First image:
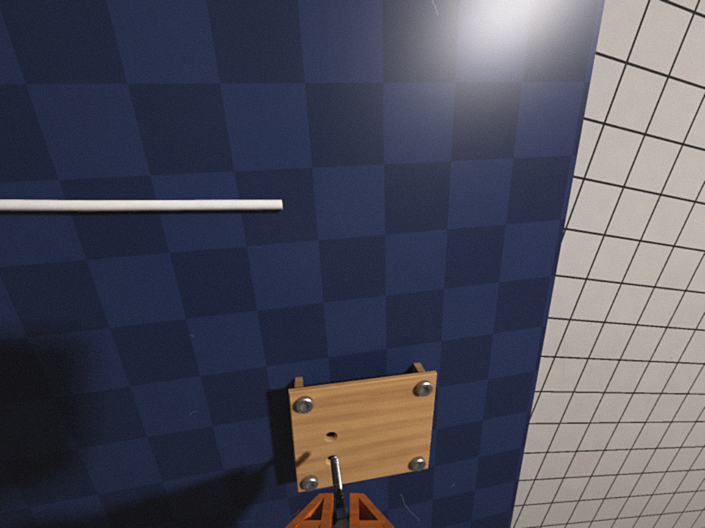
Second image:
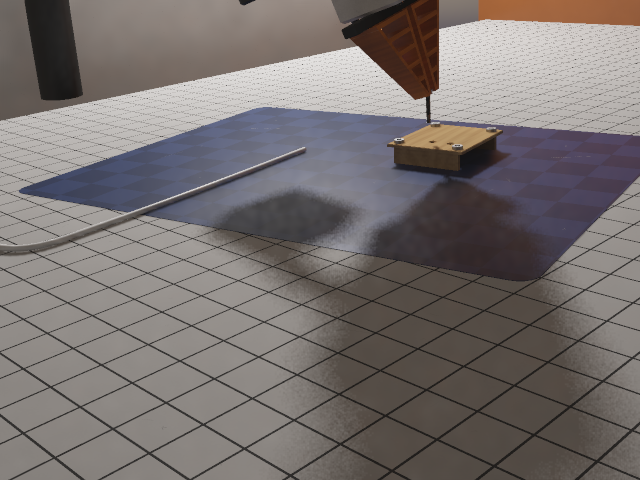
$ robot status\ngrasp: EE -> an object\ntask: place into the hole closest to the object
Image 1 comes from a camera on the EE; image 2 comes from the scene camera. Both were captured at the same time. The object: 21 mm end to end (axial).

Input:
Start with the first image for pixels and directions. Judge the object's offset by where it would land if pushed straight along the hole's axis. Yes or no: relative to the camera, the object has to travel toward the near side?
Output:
No
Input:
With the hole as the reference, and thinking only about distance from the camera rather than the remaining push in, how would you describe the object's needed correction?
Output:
Further from the camera
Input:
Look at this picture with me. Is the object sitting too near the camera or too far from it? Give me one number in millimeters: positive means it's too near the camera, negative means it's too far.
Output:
+2.7 mm
